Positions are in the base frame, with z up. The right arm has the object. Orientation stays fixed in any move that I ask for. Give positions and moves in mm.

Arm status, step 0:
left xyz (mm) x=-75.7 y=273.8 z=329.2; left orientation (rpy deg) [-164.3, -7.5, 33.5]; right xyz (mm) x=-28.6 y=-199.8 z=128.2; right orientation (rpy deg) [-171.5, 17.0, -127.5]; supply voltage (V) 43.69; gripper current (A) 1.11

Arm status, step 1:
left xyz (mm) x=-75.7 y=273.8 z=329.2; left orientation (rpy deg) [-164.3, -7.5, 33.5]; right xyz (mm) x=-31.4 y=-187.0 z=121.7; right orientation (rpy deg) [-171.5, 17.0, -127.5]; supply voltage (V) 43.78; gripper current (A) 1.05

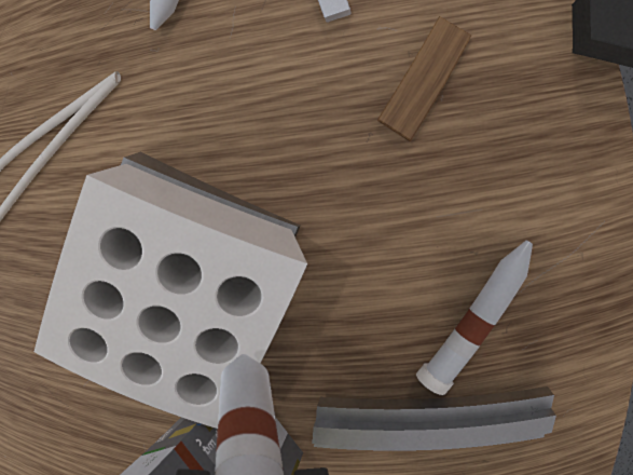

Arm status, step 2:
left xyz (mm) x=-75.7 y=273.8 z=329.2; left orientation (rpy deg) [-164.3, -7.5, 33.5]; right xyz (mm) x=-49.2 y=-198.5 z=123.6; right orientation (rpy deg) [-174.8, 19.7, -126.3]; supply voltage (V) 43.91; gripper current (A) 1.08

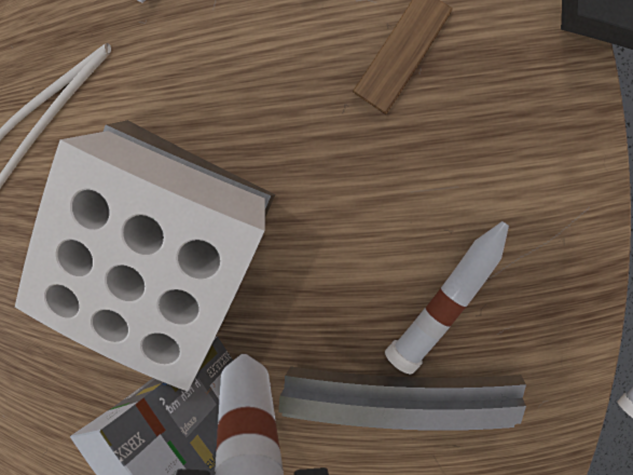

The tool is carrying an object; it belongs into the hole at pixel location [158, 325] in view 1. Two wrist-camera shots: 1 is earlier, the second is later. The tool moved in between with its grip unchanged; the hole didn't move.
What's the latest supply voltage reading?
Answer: 43.91 V
